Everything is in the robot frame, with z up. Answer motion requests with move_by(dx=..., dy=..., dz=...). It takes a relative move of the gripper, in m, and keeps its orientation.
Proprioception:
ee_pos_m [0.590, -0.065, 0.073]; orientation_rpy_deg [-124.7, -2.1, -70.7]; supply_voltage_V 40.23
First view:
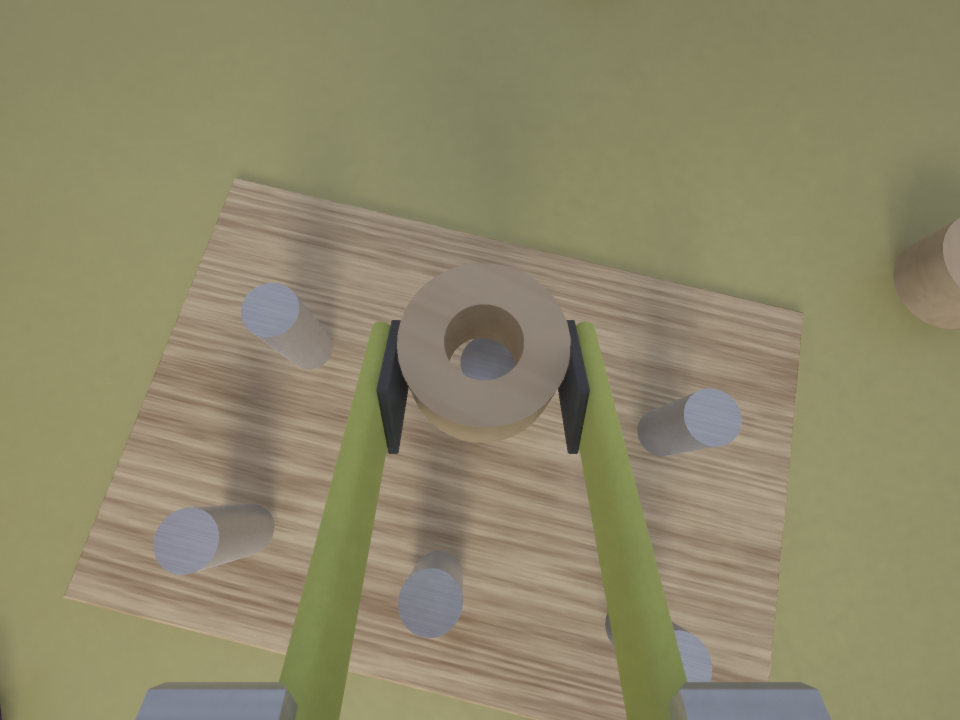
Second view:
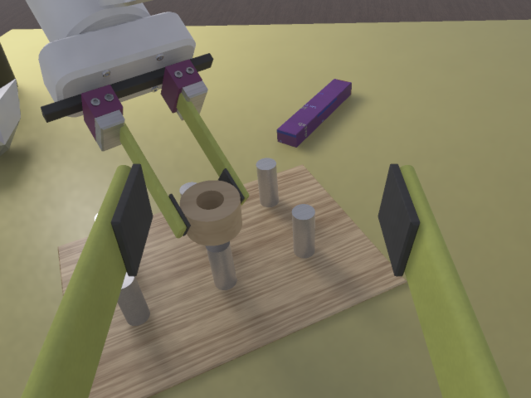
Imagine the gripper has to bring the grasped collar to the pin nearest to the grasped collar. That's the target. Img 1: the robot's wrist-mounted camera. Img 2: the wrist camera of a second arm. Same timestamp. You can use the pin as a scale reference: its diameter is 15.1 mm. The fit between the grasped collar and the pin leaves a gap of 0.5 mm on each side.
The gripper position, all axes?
[0.590, -0.065, 0.073]

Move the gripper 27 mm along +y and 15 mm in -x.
move_by(dx=-0.015, dy=0.027, dz=0.000)
